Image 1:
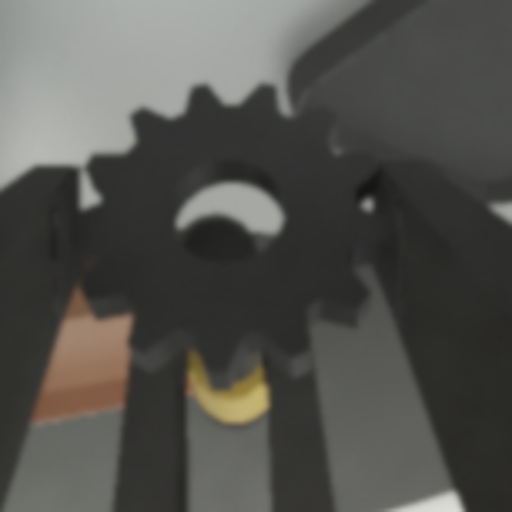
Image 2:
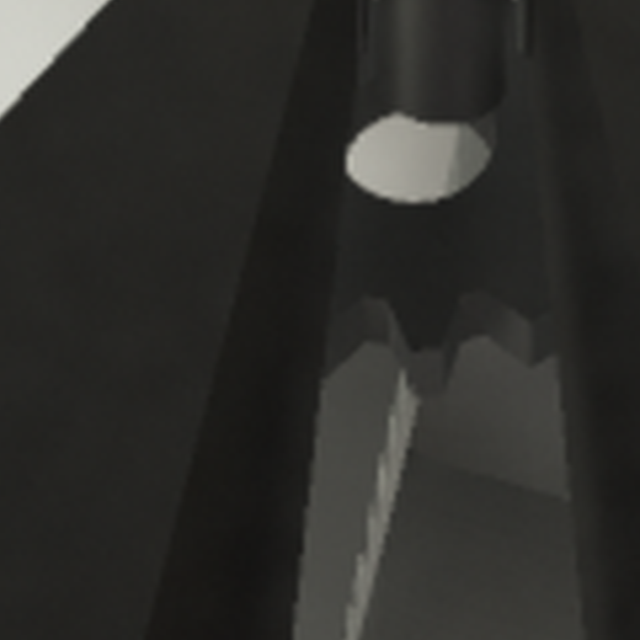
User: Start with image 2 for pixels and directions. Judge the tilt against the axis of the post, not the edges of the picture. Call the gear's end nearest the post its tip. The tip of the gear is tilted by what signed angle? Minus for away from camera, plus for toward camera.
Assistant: +4°

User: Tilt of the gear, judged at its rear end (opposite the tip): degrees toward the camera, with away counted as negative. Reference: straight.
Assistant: -4°

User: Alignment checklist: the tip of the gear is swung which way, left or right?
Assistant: left

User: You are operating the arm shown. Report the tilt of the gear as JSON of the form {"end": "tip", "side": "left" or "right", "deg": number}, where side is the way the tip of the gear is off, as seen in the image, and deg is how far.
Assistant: {"end": "tip", "side": "left", "deg": 2}

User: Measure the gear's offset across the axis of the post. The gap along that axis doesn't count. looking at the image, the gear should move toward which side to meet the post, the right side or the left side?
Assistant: the right side
